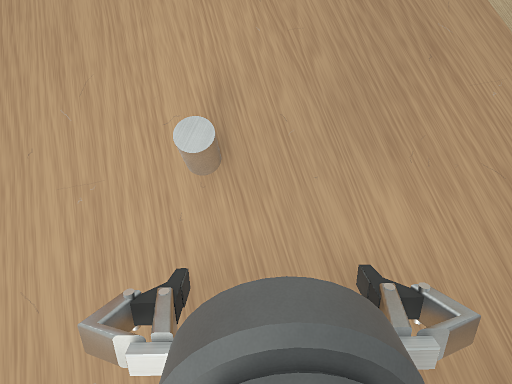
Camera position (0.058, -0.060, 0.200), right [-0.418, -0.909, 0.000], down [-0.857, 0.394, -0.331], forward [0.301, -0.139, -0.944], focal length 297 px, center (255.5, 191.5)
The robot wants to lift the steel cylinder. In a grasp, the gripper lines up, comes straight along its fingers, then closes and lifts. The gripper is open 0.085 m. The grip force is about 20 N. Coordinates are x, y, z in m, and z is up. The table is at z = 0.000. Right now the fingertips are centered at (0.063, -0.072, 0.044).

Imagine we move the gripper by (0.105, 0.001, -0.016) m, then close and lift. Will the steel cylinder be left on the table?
No
